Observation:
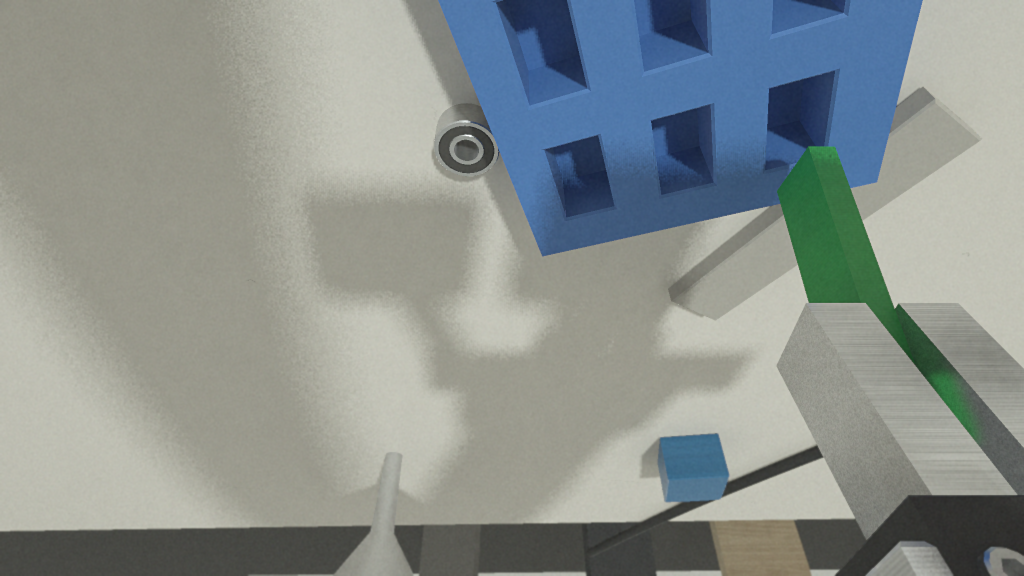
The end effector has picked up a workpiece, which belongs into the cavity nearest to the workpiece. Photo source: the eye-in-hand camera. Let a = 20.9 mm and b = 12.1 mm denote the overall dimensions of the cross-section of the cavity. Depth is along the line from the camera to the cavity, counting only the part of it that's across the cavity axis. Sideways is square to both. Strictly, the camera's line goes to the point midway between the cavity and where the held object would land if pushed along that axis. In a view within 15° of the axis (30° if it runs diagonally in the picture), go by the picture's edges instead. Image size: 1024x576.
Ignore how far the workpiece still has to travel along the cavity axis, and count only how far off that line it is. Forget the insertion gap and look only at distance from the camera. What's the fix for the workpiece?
Move it toward the camera.

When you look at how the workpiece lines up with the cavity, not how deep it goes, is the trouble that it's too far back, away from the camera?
Yes

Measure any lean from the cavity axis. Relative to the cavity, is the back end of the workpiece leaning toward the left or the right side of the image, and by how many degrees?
Toward the left side, 9 degrees

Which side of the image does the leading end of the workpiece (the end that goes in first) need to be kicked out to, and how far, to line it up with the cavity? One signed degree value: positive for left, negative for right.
9°

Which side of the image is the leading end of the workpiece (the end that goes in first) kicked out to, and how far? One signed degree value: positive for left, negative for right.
-9°

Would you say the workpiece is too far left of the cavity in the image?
Yes

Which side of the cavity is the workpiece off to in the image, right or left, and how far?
Left, 3 mm

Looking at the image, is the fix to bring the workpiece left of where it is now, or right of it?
The fix is to bring it right.

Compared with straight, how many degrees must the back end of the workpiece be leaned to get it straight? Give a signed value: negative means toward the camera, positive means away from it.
-9°

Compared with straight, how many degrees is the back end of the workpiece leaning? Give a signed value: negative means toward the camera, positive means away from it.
+9°

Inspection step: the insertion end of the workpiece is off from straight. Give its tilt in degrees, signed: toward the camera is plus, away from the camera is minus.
9°

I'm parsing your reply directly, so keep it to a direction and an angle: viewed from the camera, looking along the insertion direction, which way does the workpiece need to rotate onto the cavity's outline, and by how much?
counterclockwise 18°

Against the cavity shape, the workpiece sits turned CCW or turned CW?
CW

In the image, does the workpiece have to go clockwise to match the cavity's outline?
No.
